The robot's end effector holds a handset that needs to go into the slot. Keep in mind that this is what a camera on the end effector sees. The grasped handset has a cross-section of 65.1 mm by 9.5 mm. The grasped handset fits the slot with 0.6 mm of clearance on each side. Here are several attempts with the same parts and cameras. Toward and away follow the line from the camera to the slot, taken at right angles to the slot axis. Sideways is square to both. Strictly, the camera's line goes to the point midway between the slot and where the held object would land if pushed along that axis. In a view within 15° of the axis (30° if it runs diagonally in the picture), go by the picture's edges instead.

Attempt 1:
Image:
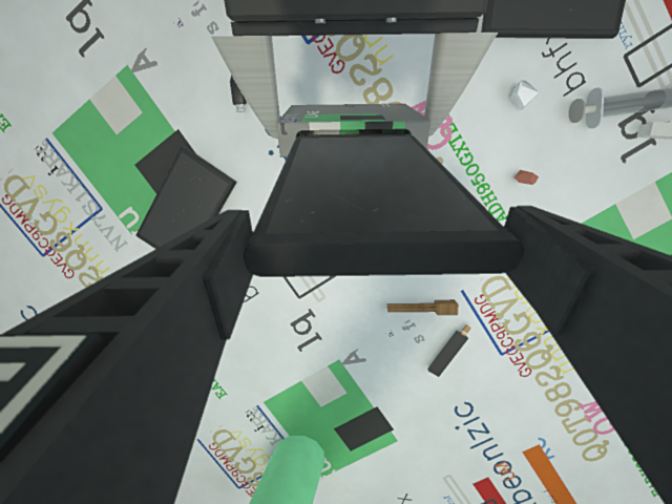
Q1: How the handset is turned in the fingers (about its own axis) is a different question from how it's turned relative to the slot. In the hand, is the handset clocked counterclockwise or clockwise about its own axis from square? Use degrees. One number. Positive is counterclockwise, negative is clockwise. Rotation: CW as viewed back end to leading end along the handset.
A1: 0
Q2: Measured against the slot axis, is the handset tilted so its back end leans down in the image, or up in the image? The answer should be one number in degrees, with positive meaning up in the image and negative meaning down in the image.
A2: 0
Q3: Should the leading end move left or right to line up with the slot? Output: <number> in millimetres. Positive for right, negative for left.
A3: 0
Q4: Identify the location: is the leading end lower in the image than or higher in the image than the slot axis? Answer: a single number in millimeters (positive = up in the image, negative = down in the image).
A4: 0

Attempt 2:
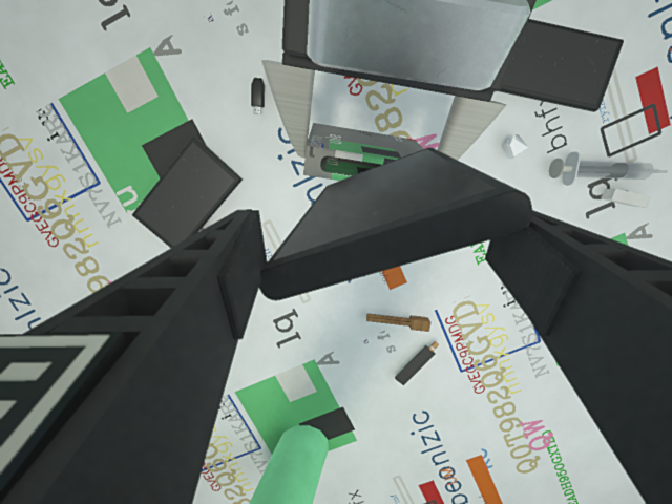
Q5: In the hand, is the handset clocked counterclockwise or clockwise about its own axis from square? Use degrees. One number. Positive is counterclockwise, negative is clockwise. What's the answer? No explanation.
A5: 21
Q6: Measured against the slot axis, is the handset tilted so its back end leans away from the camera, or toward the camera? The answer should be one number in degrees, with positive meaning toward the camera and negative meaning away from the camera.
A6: 12
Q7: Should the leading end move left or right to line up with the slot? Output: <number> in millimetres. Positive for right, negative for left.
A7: -3
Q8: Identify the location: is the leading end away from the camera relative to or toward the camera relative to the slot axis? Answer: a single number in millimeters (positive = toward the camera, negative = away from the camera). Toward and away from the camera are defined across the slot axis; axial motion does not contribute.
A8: 6

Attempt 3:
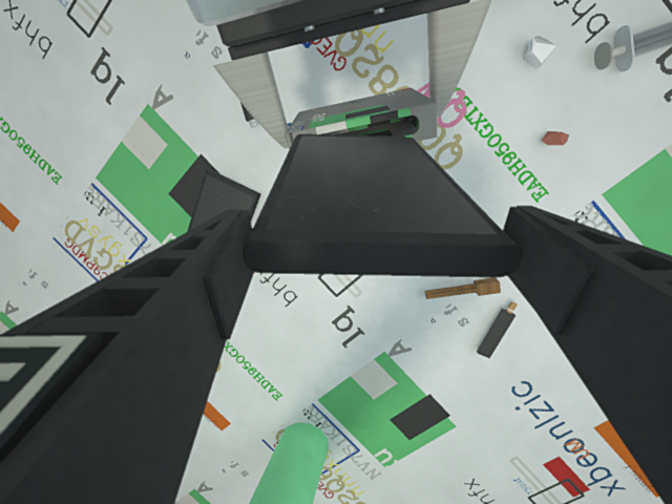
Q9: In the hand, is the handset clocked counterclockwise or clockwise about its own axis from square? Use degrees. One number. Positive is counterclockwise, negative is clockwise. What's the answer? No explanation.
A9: -2
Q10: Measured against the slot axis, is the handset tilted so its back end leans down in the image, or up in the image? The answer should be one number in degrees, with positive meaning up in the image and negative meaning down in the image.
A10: 1
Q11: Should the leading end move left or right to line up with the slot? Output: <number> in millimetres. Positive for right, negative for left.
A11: 4
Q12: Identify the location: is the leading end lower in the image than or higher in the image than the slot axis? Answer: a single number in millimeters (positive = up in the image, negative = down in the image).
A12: -1
